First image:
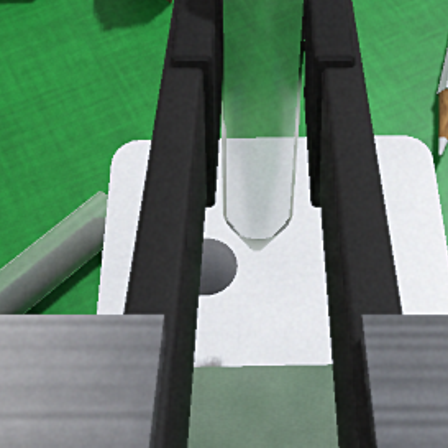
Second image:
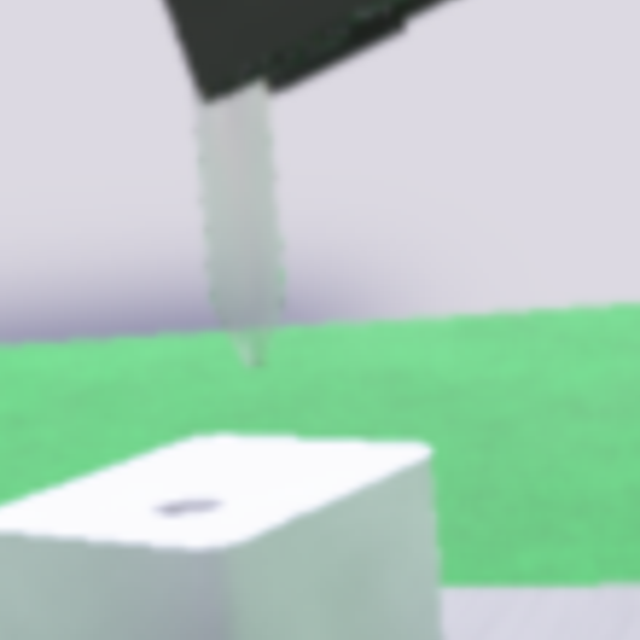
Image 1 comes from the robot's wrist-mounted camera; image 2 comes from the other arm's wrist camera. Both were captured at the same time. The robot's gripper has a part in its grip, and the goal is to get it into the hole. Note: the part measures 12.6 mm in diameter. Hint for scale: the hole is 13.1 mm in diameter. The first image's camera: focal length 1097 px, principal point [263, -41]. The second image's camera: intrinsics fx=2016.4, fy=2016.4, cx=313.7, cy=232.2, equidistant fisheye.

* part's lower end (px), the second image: [253, 365]
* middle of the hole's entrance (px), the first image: [205, 266]

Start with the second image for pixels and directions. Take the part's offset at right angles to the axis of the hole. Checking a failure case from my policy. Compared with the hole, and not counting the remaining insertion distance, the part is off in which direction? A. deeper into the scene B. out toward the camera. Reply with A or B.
A
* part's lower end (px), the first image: [256, 244]

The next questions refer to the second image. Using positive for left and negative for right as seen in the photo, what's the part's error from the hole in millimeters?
-13 mm

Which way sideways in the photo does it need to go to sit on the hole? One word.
left
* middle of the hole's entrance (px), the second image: [187, 506]
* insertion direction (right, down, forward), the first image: [0.00, 0.72, 0.69]

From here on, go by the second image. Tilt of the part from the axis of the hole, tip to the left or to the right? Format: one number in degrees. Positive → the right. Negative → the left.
0
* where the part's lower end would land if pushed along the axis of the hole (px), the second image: [265, 495]

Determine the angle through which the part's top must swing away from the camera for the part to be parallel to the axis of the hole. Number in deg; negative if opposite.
-1

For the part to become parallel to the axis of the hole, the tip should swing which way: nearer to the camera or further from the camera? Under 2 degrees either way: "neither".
neither
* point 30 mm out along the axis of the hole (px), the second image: [169, 328]
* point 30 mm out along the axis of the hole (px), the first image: [199, 179]
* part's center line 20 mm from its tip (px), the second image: [243, 245]
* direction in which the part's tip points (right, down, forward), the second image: [0.08, 0.99, 0.08]
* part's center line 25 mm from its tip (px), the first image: [259, 160]
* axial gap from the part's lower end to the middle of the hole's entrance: 22 mm
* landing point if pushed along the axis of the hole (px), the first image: [257, 305]
